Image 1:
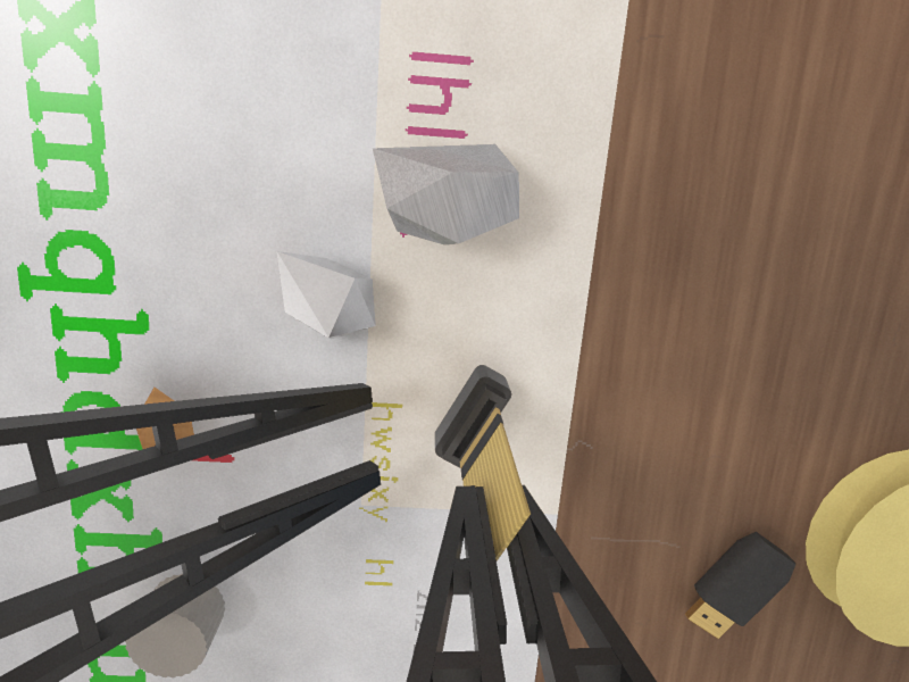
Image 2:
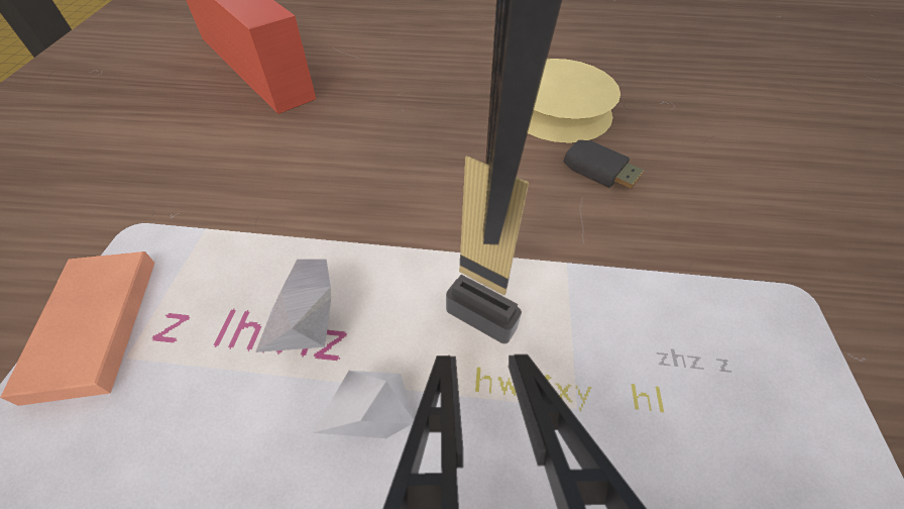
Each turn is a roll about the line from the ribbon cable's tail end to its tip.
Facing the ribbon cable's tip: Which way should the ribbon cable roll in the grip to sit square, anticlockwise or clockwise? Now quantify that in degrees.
31 degrees clockwise

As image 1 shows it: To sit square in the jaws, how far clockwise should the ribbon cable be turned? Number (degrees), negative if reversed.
-31
